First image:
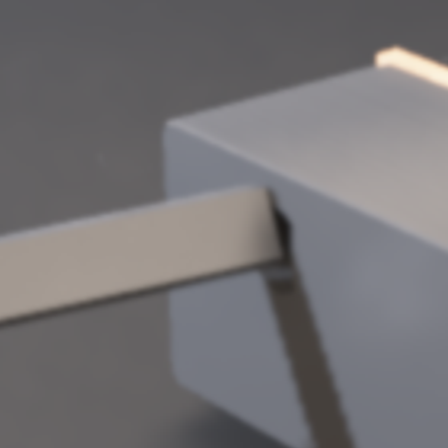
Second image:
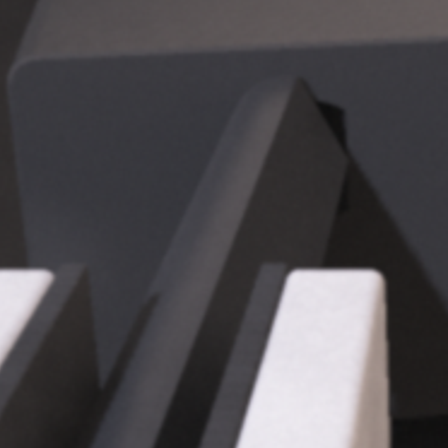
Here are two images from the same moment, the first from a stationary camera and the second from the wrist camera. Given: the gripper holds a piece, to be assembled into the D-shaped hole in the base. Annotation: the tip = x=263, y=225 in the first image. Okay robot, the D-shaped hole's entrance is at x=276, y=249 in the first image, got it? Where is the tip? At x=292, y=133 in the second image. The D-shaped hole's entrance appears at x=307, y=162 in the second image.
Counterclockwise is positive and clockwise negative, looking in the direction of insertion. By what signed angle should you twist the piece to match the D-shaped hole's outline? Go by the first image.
-28°
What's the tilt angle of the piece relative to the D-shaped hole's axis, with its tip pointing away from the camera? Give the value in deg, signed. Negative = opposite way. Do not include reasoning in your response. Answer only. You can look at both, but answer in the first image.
-8
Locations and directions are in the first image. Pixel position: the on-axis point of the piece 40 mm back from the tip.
x=54, y=271
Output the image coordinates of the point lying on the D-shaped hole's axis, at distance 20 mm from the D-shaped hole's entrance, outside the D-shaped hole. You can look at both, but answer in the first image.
x=182, y=277
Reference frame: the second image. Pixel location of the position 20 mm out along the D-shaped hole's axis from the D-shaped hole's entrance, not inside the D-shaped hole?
x=315, y=223
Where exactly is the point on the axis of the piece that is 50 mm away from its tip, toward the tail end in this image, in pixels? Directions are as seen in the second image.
x=228, y=312
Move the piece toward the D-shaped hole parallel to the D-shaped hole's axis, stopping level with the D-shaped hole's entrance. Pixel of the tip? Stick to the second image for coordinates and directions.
x=292, y=129
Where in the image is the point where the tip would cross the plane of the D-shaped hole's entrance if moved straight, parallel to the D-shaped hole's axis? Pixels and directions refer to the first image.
x=270, y=223
